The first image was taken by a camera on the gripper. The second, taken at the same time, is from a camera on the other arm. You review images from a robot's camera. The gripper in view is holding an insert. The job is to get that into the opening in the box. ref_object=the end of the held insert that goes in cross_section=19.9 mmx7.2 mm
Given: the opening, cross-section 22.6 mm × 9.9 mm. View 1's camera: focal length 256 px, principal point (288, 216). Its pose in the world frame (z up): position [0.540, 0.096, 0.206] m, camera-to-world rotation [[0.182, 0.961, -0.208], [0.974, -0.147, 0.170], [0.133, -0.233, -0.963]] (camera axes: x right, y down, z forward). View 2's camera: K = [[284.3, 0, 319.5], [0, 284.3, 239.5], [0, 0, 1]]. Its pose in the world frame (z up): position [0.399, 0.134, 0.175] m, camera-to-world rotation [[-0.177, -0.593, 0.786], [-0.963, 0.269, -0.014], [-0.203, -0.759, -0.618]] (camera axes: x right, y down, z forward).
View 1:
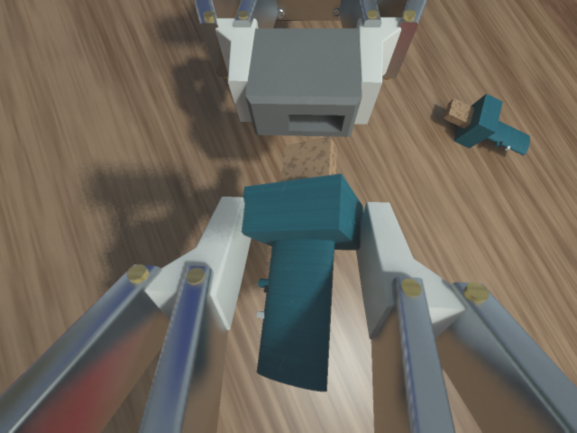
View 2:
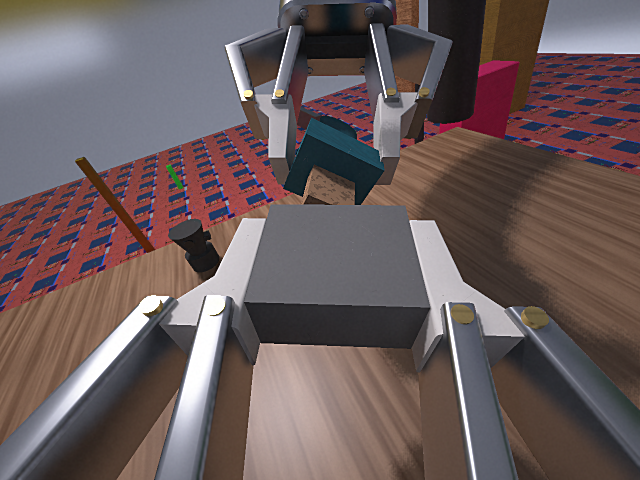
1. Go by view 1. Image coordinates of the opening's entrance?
(315, 123)
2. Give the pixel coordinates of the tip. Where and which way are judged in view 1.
(310, 145)
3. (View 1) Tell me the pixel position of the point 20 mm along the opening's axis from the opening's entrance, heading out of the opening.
(314, 165)
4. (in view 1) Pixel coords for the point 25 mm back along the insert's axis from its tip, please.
(305, 203)
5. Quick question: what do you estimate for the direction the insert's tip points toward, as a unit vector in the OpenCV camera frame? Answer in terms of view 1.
[0.10, -0.95, 0.30]
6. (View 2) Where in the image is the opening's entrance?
(321, 228)
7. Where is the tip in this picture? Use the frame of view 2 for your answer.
(327, 210)
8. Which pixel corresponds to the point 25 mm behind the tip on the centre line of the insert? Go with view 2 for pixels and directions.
(331, 177)
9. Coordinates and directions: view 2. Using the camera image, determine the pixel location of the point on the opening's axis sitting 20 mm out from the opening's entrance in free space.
(323, 194)
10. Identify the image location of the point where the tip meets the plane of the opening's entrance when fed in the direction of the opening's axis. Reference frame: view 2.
(326, 229)
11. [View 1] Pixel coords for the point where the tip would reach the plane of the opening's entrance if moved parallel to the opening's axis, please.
(311, 124)
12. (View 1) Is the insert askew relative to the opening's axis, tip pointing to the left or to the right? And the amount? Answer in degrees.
3° right
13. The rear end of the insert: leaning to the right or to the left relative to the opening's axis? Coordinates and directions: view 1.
Left
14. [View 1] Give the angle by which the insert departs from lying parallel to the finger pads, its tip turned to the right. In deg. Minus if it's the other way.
3
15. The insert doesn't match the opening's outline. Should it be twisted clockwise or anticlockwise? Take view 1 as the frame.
clockwise
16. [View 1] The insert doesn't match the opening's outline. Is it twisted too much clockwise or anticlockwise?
anticlockwise
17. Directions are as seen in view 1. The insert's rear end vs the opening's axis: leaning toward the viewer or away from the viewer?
Away
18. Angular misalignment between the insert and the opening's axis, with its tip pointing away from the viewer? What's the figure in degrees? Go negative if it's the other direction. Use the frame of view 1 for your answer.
-3
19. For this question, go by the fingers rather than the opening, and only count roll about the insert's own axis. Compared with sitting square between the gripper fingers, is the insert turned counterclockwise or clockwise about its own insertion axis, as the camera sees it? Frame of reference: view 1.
Counterclockwise
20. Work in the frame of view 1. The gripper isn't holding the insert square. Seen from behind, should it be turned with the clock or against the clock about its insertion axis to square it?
It should be turned with the clock.
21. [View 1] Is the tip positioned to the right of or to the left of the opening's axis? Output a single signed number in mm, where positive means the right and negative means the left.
-1.8
